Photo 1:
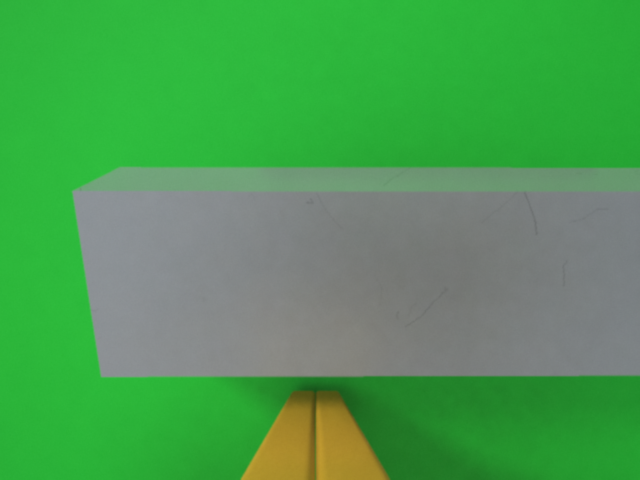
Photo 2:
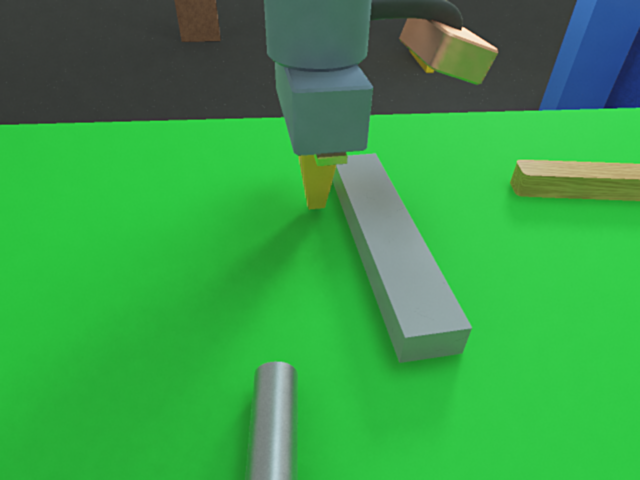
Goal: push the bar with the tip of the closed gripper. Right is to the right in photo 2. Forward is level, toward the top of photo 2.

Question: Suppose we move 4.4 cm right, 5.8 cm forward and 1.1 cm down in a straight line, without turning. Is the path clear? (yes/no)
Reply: no
